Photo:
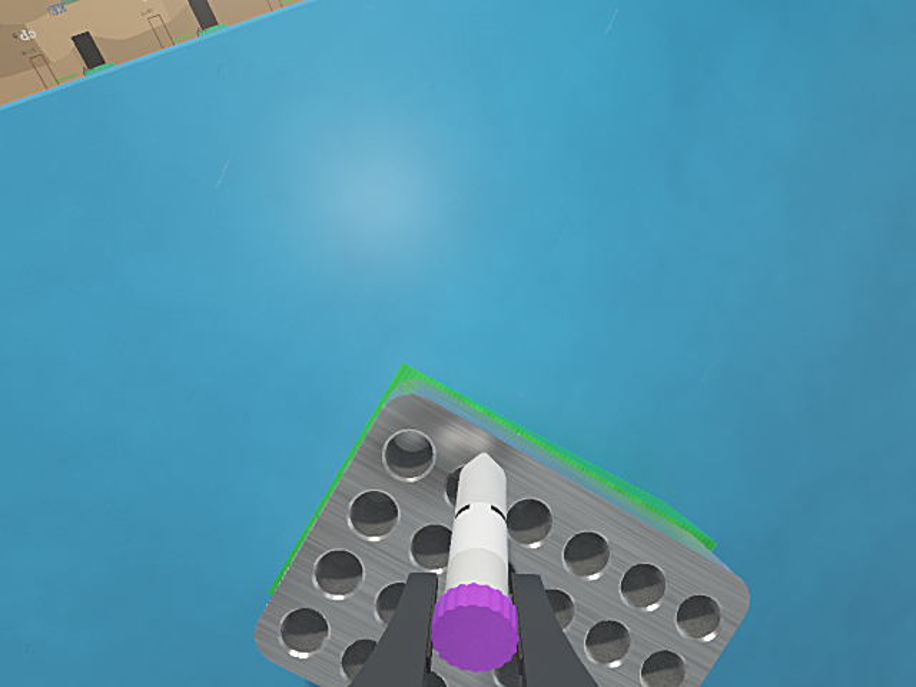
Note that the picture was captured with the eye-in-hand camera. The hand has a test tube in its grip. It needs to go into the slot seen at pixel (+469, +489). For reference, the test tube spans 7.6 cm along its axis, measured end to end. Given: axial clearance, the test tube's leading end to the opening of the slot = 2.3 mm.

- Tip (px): (483, 457)
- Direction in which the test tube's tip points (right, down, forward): [0.08, -0.31, 0.95]
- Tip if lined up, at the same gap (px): (470, 491)
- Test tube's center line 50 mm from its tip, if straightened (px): (502, 515)
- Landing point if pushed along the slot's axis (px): (483, 455)

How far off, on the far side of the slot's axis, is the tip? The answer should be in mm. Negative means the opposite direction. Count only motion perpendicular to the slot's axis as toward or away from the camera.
-11.2

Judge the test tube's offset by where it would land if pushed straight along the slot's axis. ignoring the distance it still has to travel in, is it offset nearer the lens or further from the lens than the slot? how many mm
nearer the lens, 11.2 mm

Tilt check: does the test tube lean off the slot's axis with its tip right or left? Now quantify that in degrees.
Right, 10°

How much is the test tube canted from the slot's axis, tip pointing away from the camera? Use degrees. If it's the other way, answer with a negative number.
-12

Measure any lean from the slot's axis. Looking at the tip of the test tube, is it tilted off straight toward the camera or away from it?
Toward
